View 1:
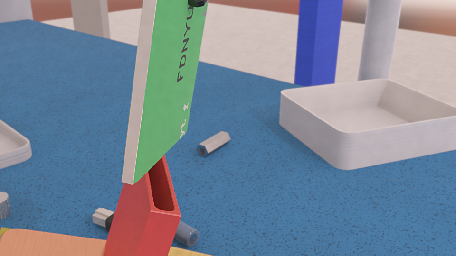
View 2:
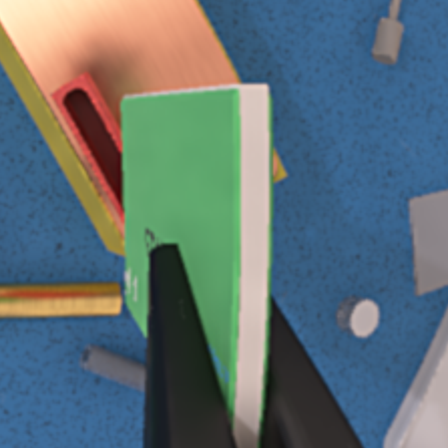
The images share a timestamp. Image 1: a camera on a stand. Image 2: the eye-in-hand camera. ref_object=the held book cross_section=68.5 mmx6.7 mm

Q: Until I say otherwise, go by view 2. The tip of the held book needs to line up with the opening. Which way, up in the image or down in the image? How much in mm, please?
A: Up, 4.9 mm
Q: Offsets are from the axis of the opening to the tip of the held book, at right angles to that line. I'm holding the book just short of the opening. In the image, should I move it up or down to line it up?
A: up
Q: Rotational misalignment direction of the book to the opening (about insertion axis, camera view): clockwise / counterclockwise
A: clockwise
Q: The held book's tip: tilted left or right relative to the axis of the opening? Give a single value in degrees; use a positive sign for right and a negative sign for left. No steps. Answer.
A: -7
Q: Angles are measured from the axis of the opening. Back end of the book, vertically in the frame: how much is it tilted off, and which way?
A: 4°, up
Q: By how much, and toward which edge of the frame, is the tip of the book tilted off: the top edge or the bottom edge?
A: 4° toward the bottom edge
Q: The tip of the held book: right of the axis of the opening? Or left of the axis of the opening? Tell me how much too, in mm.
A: Right, 3.0 mm
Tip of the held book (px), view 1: (158, 153)
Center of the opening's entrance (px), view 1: (156, 169)
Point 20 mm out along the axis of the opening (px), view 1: (168, 130)
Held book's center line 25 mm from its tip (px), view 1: (165, 102)
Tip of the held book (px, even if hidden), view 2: (134, 204)
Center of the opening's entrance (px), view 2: (124, 186)
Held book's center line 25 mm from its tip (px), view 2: (150, 217)
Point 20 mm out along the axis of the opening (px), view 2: (127, 198)
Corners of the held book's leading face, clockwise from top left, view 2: (122, 98), (139, 98), (143, 305), (127, 306)
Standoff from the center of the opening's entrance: 5.7 mm
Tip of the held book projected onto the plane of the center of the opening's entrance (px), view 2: (133, 200)
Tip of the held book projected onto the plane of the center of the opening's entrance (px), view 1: (155, 163)
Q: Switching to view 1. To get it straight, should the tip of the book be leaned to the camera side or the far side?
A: Lean it 2° to the camera side.
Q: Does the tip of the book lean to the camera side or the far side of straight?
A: It leans to the far side, by 2°.
